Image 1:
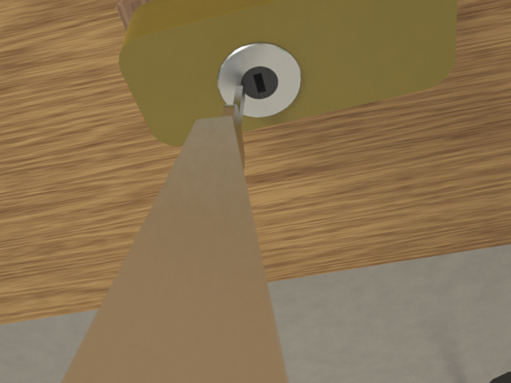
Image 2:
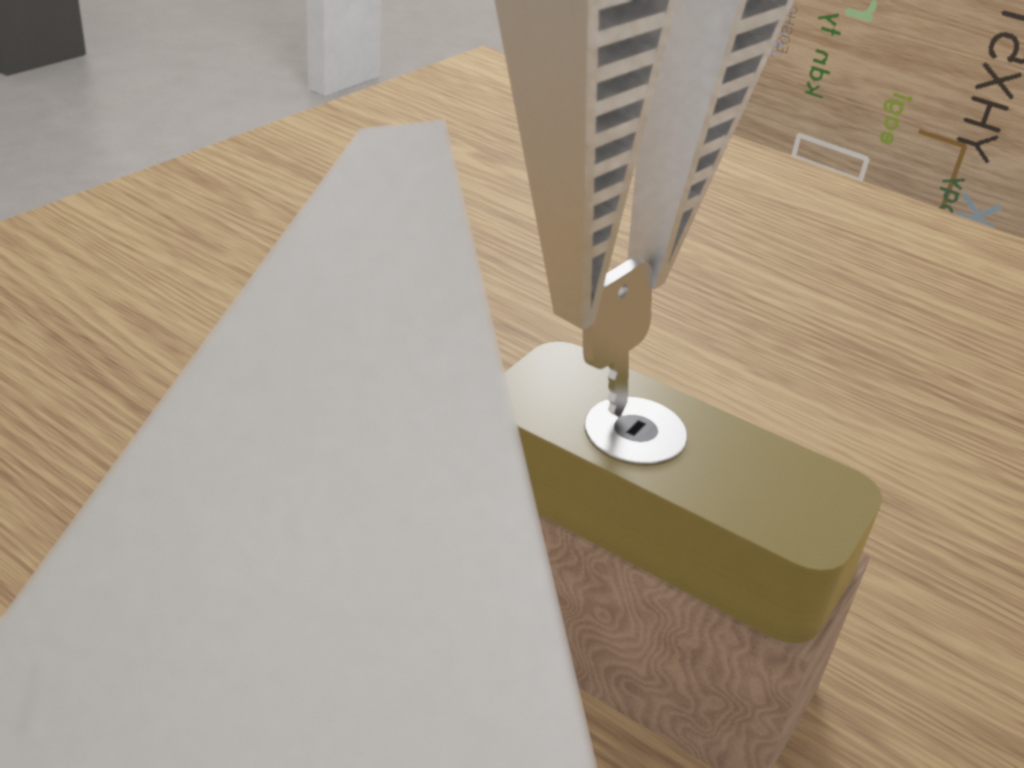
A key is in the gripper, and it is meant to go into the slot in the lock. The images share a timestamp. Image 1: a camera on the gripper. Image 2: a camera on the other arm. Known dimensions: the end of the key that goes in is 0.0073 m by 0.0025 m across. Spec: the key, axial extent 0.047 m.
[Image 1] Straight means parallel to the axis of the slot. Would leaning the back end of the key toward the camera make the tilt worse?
No
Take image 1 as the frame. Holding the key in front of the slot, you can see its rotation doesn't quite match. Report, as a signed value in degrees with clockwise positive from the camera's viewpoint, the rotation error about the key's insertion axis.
+8.6 degrees
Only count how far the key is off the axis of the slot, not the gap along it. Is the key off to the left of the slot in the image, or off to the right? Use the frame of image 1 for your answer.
It's off to the left.
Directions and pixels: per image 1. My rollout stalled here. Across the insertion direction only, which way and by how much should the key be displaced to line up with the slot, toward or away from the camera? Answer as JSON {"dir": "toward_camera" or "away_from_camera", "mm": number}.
{"dir": "toward_camera", "mm": 1.0}
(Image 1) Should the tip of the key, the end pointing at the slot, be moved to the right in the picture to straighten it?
No
